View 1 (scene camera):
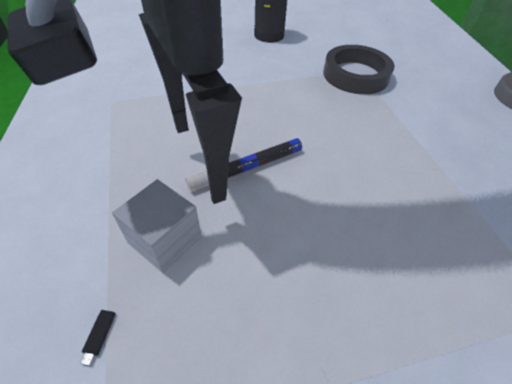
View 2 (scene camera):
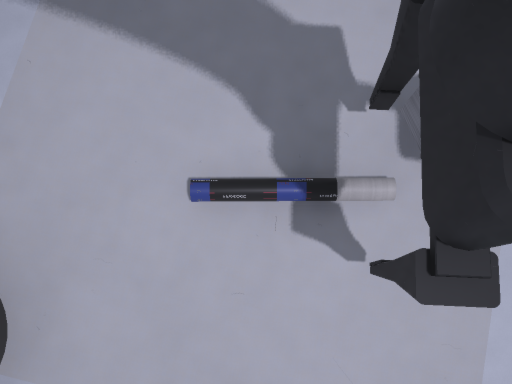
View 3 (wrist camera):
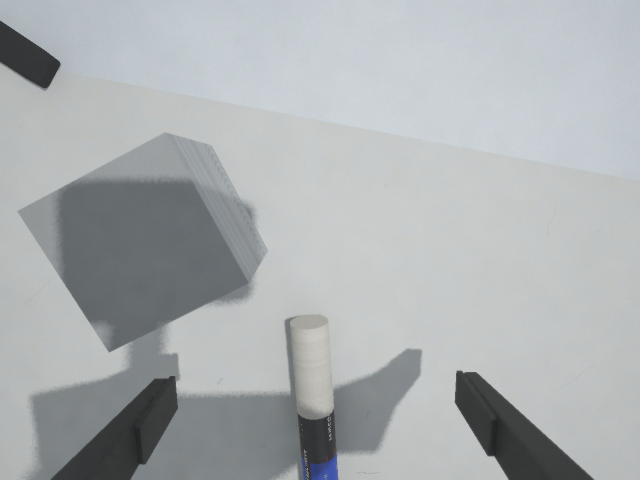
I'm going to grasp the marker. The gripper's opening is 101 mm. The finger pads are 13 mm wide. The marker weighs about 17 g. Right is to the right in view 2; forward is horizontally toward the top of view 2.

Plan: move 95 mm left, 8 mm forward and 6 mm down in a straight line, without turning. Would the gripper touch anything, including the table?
No.
